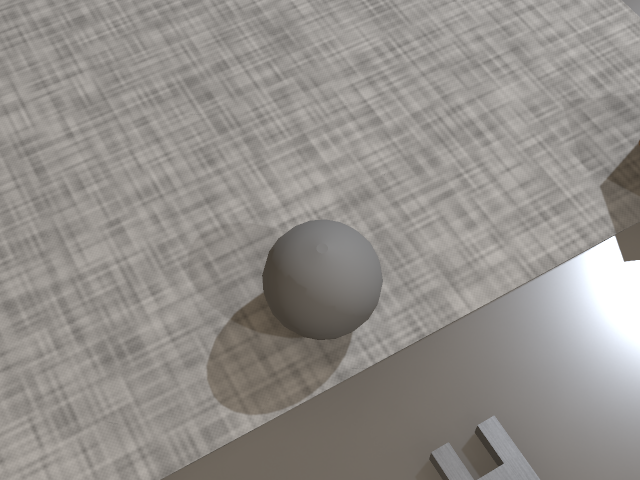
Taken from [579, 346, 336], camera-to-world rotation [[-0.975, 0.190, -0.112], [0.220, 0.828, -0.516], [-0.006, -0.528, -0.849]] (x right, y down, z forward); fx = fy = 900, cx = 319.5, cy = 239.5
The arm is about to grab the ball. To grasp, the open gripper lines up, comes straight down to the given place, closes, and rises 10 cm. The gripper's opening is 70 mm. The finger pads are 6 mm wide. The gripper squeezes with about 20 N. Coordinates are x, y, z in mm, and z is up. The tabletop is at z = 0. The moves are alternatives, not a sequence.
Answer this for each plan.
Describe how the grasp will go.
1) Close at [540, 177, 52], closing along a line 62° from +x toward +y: The fingers miss it, and close on air.
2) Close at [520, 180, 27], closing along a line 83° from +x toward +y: It slips out as the fingers close.
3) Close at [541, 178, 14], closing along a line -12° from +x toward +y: It's held firmly, and lifts cleanly.
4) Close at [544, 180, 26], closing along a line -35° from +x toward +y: It's held firmly, and lifts cleanly.
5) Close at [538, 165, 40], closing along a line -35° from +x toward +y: It slips out of the fingers as they lift.
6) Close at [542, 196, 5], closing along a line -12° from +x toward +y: A finger catches its edge, and pushes it aside.
